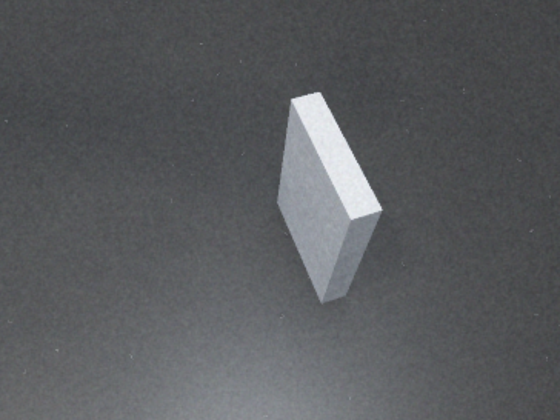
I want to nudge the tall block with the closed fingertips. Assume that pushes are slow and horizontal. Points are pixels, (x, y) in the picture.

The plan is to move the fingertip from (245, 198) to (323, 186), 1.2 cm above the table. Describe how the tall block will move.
It slides, and turns clockwise by about 30° (seen from above).

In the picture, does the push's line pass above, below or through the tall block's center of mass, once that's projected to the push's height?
Above it

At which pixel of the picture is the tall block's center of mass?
(320, 205)

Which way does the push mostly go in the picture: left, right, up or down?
right
